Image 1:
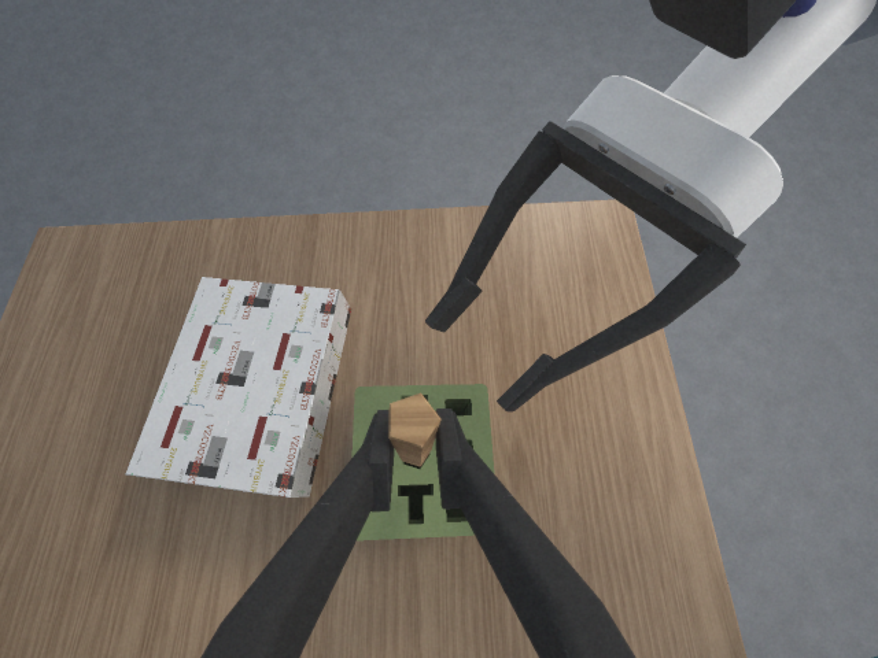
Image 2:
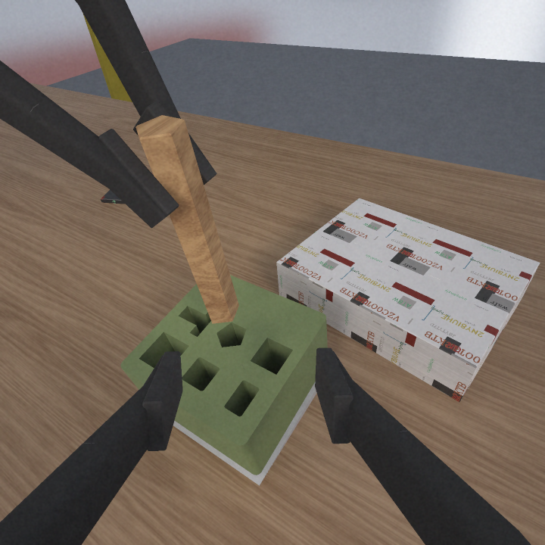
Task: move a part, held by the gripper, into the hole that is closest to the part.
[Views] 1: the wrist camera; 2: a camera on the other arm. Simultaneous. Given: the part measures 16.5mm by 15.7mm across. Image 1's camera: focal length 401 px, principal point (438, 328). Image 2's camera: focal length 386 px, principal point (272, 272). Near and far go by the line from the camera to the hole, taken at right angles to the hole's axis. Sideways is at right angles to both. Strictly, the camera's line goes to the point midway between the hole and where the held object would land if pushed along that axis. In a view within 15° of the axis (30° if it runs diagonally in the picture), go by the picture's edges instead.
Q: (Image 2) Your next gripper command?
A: It's lined up and straight, so guide it straight in.
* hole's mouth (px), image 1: (415, 454)
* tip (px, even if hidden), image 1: (415, 450)
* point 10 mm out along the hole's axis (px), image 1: (415, 452)
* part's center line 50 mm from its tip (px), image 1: (414, 439)
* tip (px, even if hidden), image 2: (223, 312)
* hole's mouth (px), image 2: (231, 335)
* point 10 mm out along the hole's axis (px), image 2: (227, 324)
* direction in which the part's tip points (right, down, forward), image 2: [0.12, 0.69, 0.72]
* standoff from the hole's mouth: 20.9 mm
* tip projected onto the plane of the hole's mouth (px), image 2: (231, 335)
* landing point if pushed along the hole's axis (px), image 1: (415, 454)
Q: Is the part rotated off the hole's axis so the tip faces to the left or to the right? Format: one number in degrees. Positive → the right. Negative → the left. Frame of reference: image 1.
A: 0
